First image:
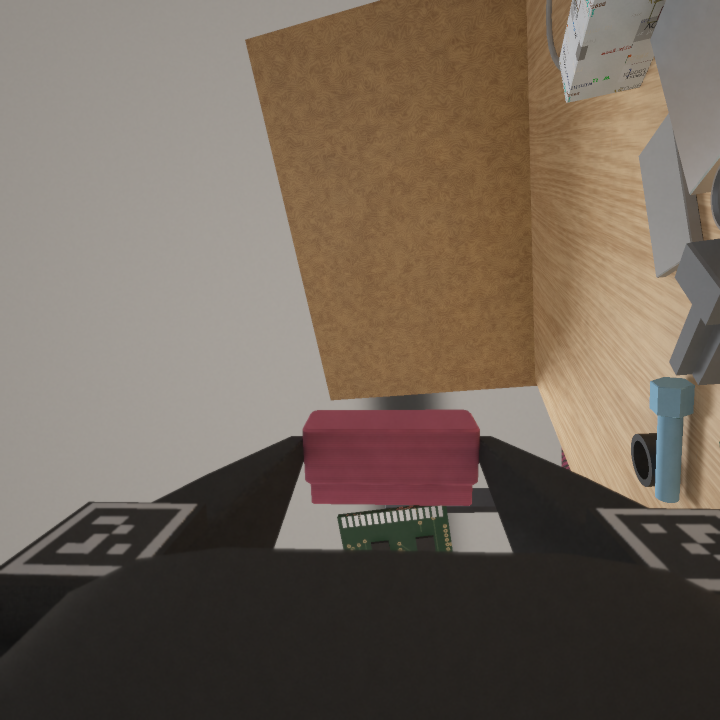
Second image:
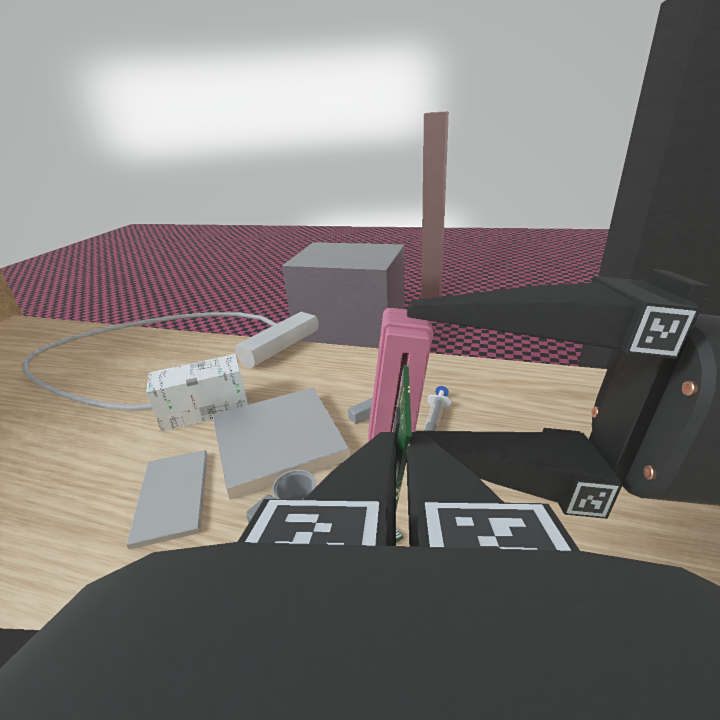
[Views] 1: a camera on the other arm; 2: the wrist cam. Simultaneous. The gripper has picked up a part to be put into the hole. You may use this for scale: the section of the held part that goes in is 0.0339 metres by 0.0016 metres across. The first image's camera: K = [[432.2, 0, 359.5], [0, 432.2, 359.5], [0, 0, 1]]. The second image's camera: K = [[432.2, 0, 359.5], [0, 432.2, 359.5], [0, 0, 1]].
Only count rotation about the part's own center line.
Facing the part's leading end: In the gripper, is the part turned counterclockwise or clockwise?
Counterclockwise

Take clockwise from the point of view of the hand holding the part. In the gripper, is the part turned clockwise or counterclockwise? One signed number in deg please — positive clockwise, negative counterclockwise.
9

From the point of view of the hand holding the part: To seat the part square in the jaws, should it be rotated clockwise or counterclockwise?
Counterclockwise

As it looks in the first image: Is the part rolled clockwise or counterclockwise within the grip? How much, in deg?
9° counterclockwise
